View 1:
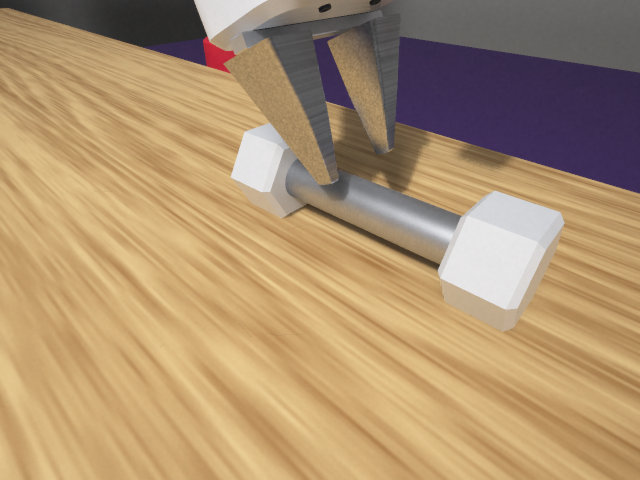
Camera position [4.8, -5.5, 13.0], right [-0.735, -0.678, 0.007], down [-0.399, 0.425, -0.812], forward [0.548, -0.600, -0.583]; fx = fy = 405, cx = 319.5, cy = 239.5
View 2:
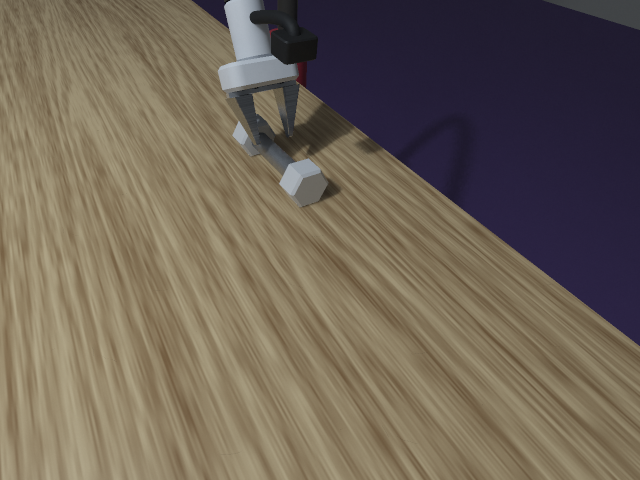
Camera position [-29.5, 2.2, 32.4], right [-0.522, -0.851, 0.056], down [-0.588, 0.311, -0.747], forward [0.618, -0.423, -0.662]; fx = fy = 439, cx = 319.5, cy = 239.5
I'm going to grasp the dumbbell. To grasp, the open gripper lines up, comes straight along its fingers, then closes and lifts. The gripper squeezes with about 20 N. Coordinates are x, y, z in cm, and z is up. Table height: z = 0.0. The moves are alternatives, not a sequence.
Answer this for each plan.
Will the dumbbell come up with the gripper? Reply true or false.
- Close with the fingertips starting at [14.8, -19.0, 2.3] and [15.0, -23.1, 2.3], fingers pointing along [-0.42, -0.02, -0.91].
true
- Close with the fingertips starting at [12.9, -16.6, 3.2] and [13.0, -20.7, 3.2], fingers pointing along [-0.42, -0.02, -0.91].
false
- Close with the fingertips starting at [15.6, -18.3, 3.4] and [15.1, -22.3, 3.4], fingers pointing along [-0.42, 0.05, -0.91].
false
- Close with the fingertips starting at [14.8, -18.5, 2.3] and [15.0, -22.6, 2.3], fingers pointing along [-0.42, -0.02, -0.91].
true
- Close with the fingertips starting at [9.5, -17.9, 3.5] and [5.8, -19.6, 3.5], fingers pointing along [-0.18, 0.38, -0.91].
false
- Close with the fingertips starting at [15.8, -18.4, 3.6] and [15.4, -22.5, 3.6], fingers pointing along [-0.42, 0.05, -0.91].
false
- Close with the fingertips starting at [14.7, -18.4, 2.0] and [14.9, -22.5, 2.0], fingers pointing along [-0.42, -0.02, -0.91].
true
